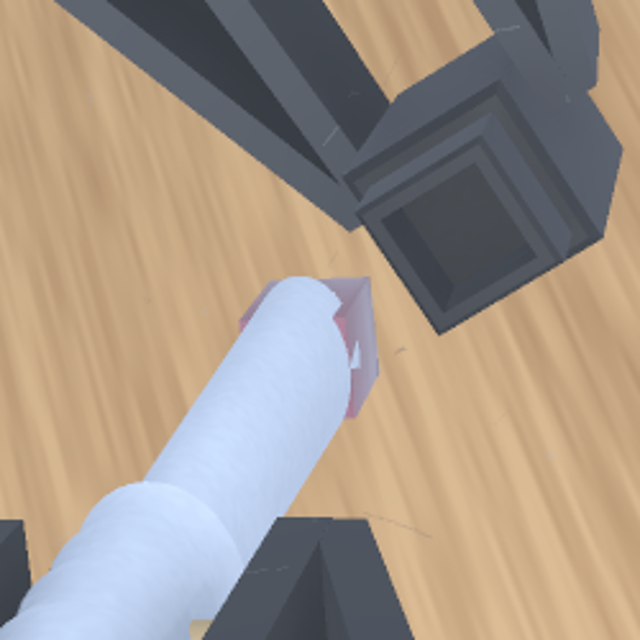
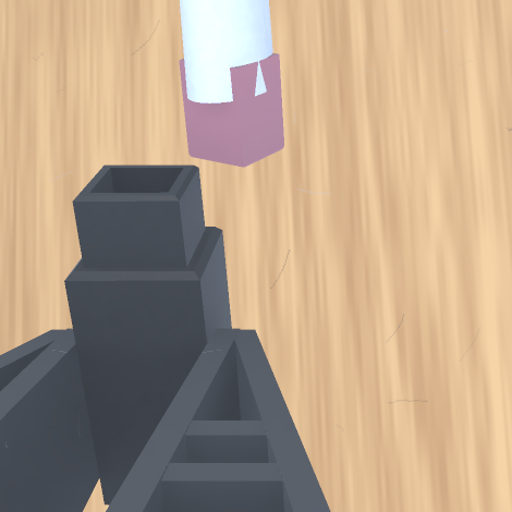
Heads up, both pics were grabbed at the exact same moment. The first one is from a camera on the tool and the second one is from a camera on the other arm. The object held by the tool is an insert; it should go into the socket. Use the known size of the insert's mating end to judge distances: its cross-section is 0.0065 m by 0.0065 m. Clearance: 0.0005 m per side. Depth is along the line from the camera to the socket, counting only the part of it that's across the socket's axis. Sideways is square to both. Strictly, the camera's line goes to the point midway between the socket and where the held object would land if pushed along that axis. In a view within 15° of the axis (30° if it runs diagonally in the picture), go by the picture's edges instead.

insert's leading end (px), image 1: [326, 325]
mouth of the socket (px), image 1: [458, 238]
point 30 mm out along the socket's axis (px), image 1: [390, 392]
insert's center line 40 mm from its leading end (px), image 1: [168, 570]
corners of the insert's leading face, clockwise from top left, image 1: [270, 279], [370, 275], [380, 371], [282, 375]
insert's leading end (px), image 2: [237, 153]
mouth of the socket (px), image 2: [138, 179]
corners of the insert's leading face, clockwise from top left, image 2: [189, 157], [231, 139], [284, 149], [244, 168]
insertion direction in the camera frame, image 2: [0.00, 0.89, 0.45]
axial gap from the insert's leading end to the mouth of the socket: 3 mm
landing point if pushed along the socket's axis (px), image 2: [239, 179]
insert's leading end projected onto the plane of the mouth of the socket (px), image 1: [333, 313]
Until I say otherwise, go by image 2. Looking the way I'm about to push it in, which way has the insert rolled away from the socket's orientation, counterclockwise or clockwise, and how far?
Clockwise, 29°.
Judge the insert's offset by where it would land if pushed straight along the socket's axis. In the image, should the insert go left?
Yes
